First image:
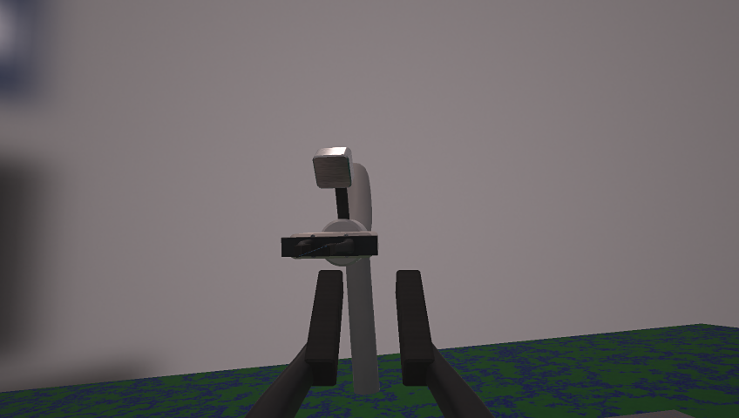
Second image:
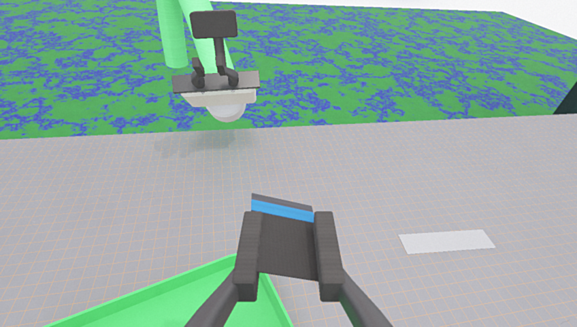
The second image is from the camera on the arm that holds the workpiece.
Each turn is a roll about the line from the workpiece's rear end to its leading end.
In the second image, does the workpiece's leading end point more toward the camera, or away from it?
away

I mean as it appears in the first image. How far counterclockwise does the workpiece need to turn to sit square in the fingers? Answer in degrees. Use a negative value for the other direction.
-19

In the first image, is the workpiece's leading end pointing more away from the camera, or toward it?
toward

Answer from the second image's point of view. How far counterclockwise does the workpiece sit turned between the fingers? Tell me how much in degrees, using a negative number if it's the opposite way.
-19
